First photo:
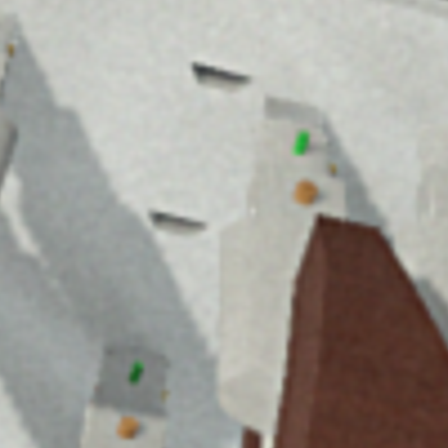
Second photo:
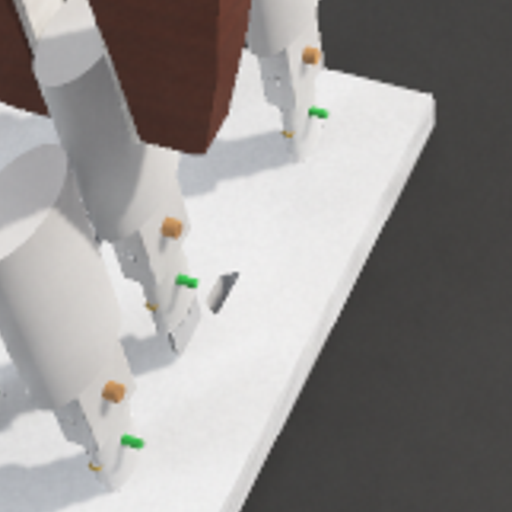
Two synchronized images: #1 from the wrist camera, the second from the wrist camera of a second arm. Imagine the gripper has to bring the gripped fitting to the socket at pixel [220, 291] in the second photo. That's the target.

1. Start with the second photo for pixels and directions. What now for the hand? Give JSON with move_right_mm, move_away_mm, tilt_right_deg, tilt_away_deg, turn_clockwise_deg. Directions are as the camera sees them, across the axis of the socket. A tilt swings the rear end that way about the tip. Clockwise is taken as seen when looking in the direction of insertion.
{"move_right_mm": 5.5, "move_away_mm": 5.5, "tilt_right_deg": 0, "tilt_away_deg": 2, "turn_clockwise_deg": 1}
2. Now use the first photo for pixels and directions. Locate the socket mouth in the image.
[220, 79]
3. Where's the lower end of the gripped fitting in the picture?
[290, 108]
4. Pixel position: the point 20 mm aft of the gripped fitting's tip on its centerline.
[296, 204]
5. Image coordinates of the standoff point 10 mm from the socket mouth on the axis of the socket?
[215, 124]
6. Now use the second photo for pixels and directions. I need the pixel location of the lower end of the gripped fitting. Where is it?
[184, 335]
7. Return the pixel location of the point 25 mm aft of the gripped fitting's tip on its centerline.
[143, 207]
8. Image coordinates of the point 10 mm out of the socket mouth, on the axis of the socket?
[207, 240]
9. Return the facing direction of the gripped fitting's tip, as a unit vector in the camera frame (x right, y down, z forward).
[0.07, 0.57, 0.82]
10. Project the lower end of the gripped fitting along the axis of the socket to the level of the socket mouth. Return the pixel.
[186, 339]
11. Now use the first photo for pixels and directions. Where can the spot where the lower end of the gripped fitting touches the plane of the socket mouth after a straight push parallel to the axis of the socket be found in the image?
[290, 104]
